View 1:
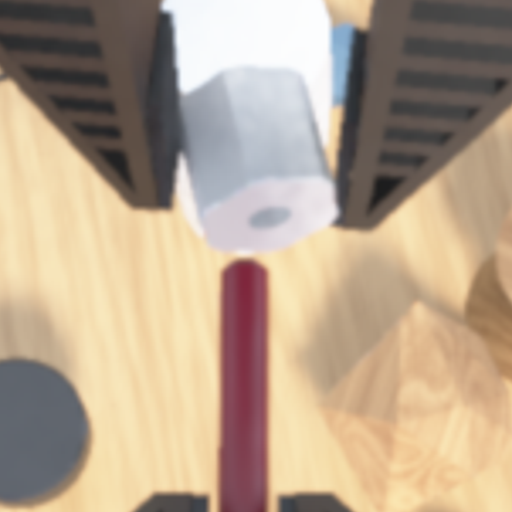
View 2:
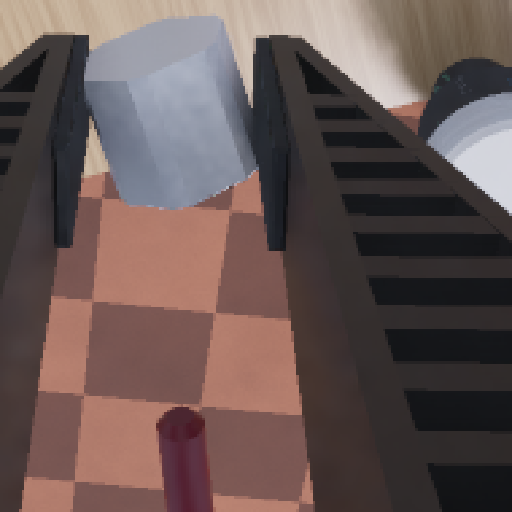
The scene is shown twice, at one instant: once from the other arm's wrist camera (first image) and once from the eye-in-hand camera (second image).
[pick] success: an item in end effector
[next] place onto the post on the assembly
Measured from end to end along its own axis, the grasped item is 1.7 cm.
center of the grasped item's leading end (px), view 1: (270, 218)
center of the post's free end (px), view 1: (244, 263)
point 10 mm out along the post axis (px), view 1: (245, 178)
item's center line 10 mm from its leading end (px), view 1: (253, 150)
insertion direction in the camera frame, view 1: [-0.01, 0.94, -0.33]
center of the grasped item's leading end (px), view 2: (192, 170)
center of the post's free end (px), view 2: (179, 415)
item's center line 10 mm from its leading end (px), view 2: (167, 97)
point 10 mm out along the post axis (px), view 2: (170, 337)
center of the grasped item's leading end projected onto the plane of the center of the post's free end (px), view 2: (204, 288)
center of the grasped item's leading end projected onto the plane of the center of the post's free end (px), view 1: (270, 343)
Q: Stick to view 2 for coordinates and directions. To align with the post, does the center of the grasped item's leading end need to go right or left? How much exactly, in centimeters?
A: 0.44 cm left
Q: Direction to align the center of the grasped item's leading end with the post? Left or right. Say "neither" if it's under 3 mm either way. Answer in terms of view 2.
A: left
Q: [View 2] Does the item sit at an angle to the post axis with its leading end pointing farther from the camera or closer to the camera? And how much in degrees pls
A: 4° closer
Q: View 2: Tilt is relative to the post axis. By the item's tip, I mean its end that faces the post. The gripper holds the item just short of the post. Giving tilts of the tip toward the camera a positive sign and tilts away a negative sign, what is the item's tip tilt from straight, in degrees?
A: +4°
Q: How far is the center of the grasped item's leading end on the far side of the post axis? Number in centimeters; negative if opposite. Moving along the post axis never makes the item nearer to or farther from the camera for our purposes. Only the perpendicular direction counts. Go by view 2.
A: 2.28
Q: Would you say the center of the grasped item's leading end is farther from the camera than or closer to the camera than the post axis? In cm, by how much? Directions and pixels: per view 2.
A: 2.28 cm farther
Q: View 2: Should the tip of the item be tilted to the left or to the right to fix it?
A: The tip should be tilted to the left.
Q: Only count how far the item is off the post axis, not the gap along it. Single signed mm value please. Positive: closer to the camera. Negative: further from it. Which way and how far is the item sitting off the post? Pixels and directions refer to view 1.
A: -23.0
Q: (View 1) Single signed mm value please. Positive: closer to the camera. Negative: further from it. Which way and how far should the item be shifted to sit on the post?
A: 23.0
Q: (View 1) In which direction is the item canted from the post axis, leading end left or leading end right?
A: right
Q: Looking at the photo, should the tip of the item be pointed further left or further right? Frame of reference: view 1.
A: It should be pointed further left.
